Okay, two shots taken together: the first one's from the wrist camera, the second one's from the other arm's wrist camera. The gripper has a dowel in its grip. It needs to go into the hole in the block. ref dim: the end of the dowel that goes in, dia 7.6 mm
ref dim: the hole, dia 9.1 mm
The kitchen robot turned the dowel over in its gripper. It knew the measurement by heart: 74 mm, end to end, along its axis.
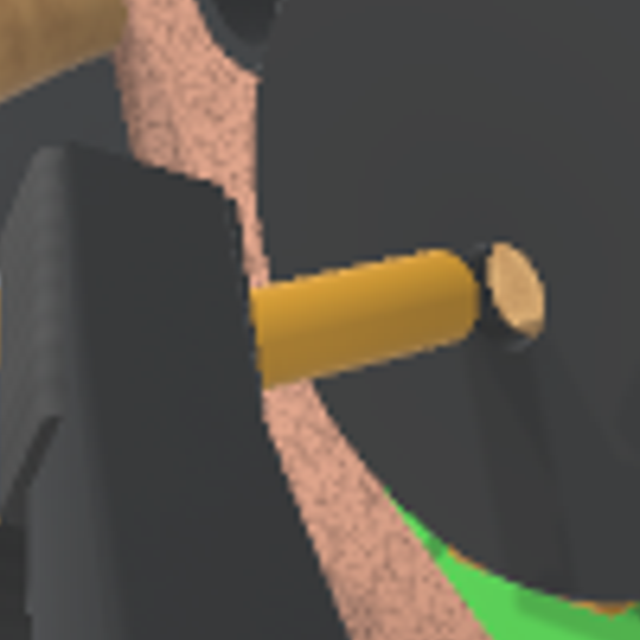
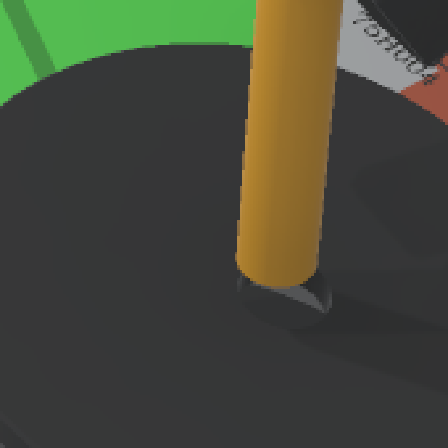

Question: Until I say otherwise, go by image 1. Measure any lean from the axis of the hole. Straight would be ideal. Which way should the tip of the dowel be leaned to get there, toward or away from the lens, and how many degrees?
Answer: Toward the lens, 7.0°

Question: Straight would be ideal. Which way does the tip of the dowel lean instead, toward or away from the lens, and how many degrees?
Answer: Away from the lens, 7.0°

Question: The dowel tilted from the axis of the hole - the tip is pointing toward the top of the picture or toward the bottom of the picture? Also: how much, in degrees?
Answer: Down, 5.3 degrees

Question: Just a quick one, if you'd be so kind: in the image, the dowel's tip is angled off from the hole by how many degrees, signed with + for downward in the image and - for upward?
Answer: +5.3°

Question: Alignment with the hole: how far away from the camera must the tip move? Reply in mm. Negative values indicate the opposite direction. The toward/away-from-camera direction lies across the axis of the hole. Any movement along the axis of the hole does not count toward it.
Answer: -1.0

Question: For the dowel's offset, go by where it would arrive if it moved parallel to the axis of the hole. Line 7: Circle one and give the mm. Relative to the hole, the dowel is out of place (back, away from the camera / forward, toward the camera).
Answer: Back, away from the camera, 1.0 mm
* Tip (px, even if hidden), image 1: (446, 295)
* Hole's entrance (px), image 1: (501, 295)
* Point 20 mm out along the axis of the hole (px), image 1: (322, 366)
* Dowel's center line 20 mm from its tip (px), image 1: (273, 336)
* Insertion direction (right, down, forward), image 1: [0.78, -0.29, 0.55]
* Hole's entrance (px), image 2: (284, 291)
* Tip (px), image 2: (276, 265)
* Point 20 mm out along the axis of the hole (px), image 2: (320, 147)
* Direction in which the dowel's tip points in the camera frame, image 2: [0.00, 0.82, 0.57]
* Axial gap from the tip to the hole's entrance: 4.7 mm
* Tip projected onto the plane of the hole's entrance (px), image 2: (268, 298)
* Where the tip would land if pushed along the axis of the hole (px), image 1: (486, 280)

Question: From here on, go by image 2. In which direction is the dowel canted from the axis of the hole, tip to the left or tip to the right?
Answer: Right

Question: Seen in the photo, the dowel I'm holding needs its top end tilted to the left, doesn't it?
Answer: No
